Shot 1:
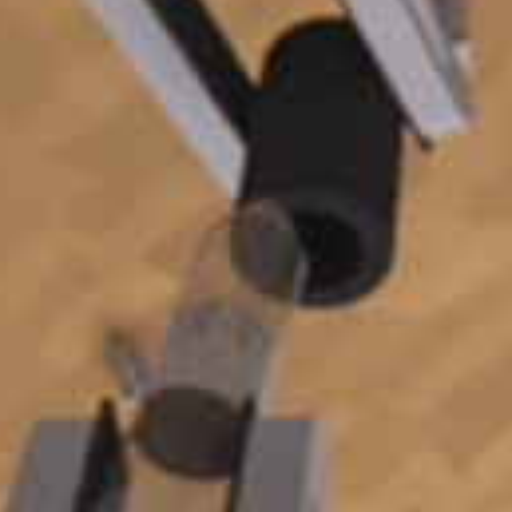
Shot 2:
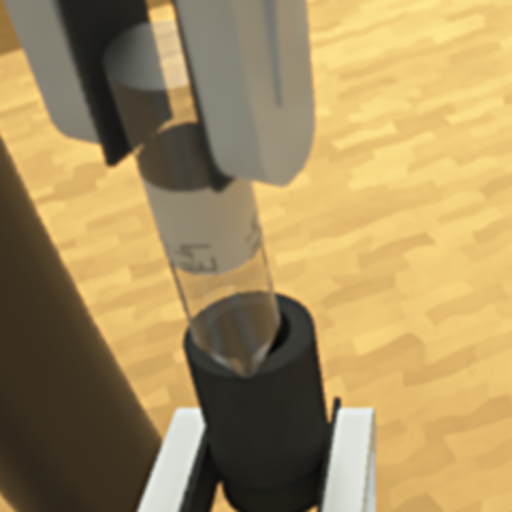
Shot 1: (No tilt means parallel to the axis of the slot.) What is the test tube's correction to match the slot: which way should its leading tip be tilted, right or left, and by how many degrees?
Left, 5 degrees
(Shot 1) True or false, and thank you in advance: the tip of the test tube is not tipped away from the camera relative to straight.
False
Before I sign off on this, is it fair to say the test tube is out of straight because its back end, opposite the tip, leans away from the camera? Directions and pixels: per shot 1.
No
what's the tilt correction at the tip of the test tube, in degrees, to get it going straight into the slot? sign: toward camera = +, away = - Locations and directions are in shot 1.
+6°
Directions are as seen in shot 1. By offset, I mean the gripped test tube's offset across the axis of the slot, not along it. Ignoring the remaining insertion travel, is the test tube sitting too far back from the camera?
No.
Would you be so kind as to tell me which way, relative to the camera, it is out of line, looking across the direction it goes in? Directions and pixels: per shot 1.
Toward the camera
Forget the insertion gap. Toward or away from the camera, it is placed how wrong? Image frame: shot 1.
Too much toward the camera
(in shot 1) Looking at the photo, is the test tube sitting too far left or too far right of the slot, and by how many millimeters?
Too far left, 5 mm
